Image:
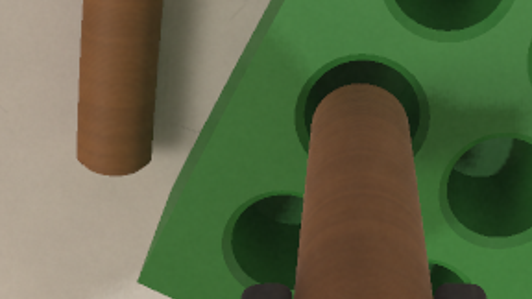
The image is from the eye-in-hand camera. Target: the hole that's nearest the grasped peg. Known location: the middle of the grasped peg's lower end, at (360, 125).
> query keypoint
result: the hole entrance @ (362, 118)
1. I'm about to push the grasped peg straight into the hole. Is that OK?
Yes. It's lined up and straight, so guide it straight in.
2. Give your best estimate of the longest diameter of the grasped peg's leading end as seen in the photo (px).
77 px
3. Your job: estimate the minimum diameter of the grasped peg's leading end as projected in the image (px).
70 px
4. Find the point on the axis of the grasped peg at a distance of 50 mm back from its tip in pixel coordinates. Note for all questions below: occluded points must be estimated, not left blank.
(362, 244)
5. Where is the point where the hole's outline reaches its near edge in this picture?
(360, 62)
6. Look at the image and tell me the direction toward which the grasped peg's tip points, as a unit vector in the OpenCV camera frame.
[-0.02, -0.49, 0.87]
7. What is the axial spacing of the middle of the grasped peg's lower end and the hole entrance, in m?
0.0011 m
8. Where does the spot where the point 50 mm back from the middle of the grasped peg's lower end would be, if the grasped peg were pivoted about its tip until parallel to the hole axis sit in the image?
(363, 243)
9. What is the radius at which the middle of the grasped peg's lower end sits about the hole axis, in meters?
0.0013 m
